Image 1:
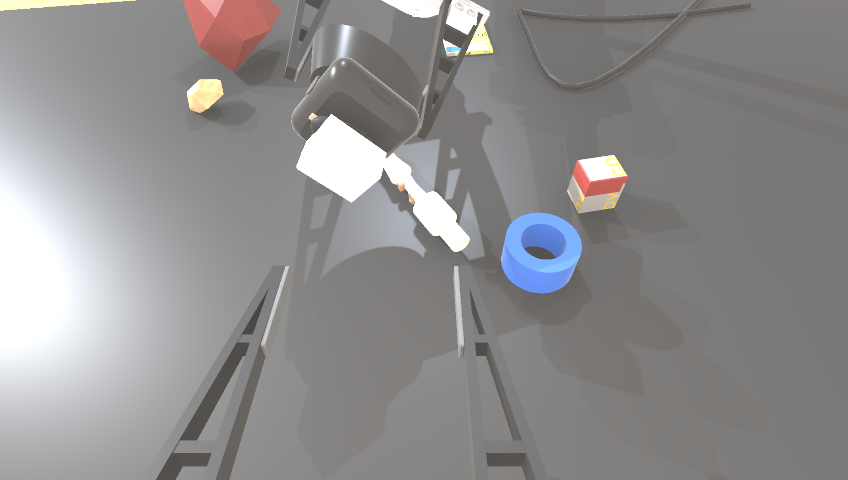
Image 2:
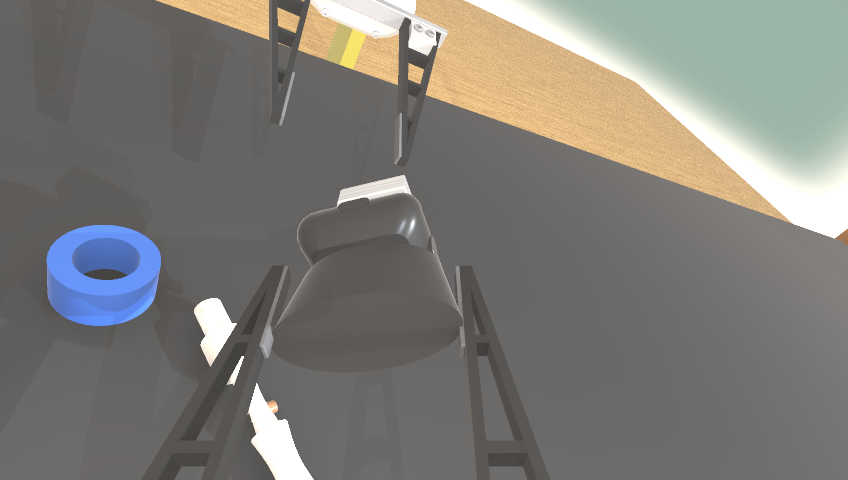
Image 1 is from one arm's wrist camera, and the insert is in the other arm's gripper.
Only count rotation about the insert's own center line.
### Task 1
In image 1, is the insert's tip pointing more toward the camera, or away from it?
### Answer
toward
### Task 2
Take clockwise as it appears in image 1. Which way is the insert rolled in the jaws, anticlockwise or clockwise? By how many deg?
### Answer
15° clockwise
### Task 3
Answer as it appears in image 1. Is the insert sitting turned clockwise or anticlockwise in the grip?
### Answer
clockwise
